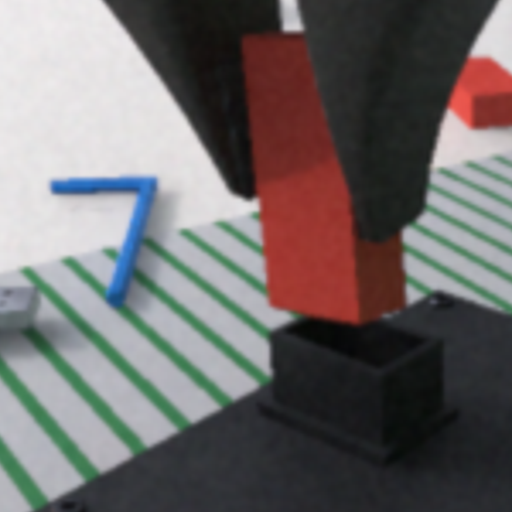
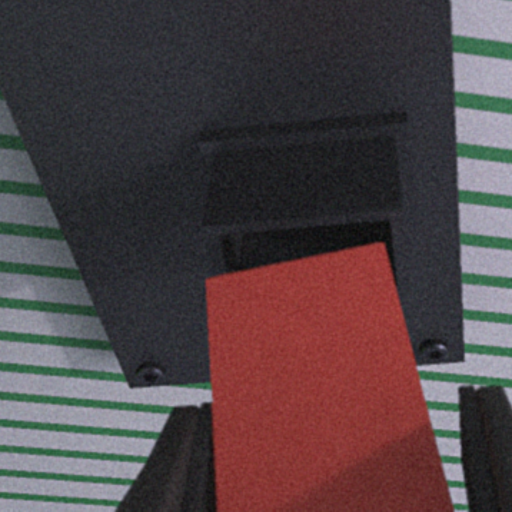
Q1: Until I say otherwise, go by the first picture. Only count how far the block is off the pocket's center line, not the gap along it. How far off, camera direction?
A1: 4 mm too close to the camera.
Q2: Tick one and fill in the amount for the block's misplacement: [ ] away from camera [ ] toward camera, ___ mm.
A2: Toward camera, 4 mm
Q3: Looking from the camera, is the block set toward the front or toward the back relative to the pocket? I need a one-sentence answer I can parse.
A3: It is set toward the front.
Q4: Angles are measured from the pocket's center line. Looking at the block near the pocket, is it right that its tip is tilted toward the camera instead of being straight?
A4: Yes
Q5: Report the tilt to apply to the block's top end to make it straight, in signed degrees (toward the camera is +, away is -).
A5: +11°
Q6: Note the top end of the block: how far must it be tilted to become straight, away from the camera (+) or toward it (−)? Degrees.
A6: -11°
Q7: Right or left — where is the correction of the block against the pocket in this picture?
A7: Right
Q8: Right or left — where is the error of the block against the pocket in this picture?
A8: Left
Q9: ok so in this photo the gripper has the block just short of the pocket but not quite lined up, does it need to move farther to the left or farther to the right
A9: farther to the right
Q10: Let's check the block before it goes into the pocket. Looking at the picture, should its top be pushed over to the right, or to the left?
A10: Right
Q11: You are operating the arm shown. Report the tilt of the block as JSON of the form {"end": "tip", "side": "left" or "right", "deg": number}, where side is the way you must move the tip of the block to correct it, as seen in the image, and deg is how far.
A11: {"end": "tip", "side": "left", "deg": 2}
